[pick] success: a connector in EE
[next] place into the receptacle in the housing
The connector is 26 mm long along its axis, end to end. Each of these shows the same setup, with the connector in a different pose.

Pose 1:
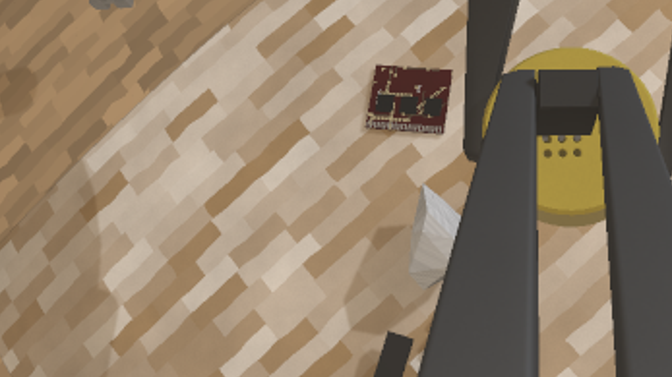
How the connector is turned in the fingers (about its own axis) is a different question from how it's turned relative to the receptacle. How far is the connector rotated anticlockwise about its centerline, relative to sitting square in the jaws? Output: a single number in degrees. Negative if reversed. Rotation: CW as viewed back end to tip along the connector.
0.0

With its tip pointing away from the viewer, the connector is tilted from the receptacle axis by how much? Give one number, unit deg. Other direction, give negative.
-0.5

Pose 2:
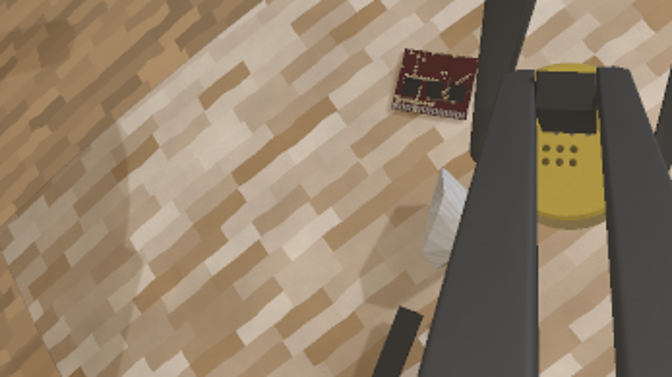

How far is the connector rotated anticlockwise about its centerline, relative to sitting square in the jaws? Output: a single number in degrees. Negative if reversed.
-5.3

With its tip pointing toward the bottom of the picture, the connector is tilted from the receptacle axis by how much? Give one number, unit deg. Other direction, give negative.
-1.7

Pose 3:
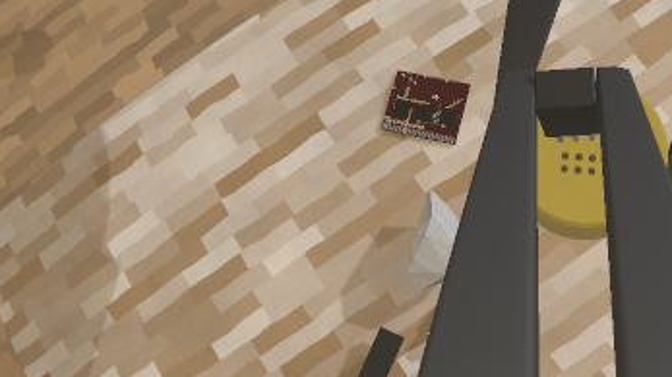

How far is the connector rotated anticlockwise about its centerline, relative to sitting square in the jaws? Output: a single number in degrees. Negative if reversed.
0.0

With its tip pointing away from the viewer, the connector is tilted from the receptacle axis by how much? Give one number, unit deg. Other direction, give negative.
1.2

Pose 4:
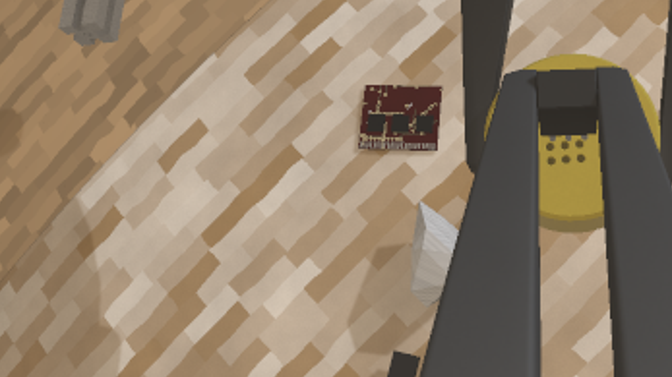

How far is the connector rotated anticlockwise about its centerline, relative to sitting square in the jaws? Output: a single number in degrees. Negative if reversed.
0.0

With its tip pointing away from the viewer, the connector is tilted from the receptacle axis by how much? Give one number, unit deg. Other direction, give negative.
0.0

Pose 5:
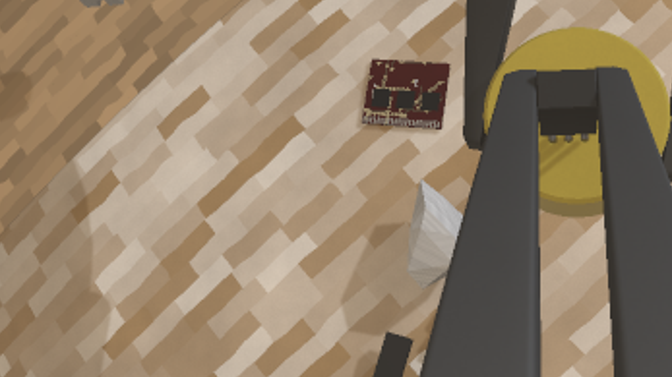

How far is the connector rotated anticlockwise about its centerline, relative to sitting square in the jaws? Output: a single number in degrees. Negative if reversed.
0.0

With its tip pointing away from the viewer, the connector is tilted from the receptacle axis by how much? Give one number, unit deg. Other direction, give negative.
0.0

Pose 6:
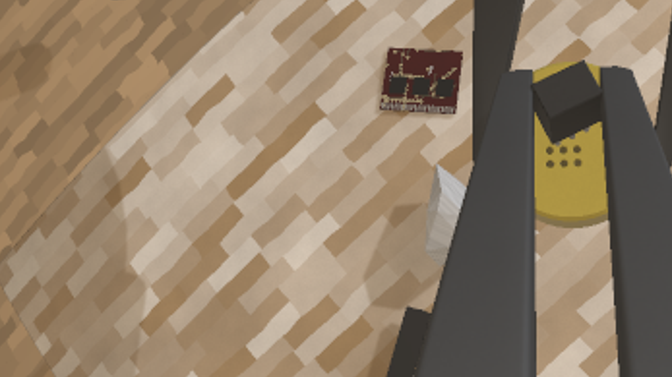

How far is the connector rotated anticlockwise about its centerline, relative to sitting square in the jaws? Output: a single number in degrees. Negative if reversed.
24.8

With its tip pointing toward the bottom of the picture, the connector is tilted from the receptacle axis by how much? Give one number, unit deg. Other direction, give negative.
3.6

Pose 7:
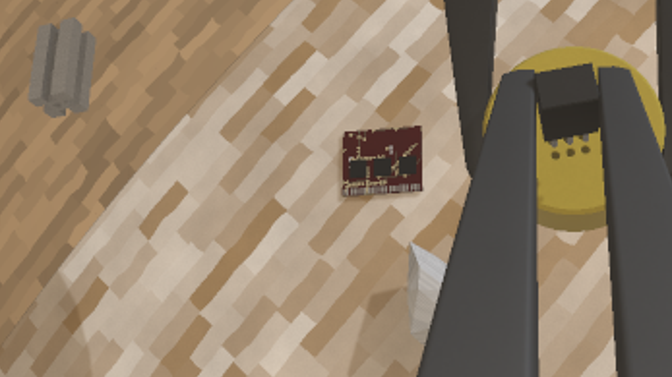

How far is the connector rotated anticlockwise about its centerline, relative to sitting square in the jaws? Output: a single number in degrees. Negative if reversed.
9.0

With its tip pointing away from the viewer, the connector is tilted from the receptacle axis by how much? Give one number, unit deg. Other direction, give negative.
0.3

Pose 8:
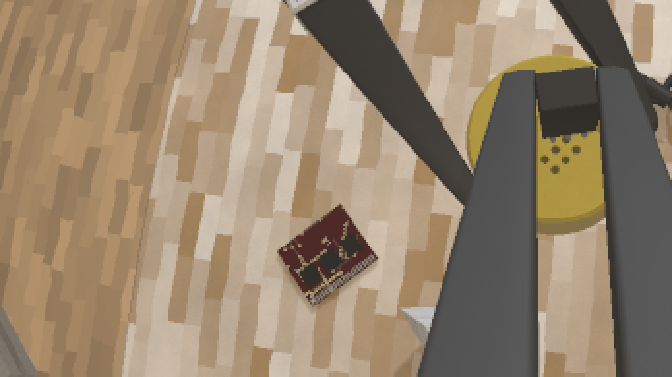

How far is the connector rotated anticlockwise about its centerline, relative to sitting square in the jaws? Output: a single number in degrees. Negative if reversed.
6.7

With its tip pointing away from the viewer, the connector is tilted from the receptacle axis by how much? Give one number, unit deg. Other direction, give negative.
-0.4
